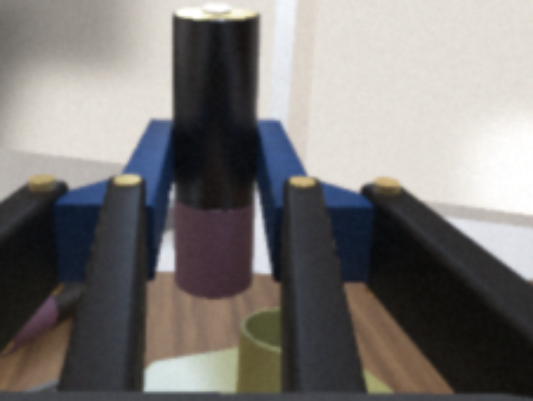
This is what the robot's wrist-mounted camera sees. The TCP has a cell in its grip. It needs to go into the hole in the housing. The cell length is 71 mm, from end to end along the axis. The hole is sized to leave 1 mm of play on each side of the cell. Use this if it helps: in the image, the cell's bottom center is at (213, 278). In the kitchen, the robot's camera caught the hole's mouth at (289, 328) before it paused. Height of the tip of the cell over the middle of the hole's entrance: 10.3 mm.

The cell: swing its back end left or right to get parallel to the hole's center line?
Right

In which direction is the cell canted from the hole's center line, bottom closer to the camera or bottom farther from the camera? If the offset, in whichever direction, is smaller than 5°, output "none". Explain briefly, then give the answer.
If it were straight, the cell would be seen about 69° from end-on
It's seen about 60° from end-on
Its back end leans 69 - 60 = 9° closer to the camera, so its bottom points farther from the camera
Answer: Farther

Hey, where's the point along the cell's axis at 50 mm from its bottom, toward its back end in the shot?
(215, 95)

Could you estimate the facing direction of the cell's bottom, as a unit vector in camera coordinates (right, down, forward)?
[-0.01, 0.96, 0.28]

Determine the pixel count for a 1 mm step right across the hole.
3.9

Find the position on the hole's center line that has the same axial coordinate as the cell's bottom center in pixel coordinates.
(292, 290)

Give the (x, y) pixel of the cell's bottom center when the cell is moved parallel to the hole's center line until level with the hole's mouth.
(211, 315)
